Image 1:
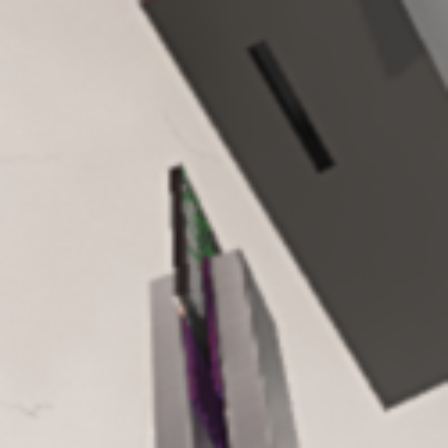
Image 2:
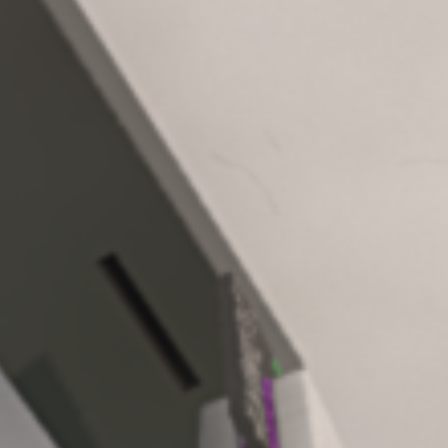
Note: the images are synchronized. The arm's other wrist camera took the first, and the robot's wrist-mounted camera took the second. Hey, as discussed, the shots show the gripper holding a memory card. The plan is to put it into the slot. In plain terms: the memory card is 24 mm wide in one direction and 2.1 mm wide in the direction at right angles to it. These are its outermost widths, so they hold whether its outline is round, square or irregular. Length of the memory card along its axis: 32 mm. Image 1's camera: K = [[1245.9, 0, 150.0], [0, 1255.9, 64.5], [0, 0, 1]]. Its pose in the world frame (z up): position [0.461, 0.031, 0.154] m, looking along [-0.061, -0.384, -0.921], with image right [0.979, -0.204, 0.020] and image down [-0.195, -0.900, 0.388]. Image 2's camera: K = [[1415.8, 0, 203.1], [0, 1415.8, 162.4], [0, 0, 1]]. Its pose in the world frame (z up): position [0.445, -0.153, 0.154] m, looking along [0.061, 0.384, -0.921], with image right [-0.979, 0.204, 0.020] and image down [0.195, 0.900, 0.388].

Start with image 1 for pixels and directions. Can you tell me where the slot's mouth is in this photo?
[292, 108]

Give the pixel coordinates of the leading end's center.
[207, 233]

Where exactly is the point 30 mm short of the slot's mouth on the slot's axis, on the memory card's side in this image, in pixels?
[319, 201]

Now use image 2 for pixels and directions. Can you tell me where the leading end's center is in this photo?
[261, 350]

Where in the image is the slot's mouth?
[149, 324]

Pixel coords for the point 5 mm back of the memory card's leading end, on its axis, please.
[264, 370]

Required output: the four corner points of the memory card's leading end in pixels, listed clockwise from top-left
[217, 275], [232, 269], [304, 421], [289, 426]

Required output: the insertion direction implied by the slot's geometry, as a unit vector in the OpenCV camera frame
[-0.02, -0.39, 0.92]

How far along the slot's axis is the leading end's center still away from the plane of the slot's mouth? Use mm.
23 mm

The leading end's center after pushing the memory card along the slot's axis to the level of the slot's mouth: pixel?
[252, 267]

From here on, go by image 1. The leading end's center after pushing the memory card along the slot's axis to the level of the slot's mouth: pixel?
[198, 160]

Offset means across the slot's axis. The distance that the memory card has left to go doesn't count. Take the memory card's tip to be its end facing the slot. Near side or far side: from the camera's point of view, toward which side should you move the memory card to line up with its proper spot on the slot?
Near side

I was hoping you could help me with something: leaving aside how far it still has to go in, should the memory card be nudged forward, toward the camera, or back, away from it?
forward

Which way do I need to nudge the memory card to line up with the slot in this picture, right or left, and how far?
Right, 16 mm

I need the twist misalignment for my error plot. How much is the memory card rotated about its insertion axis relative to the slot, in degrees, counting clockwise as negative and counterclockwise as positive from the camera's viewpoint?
-6.3°
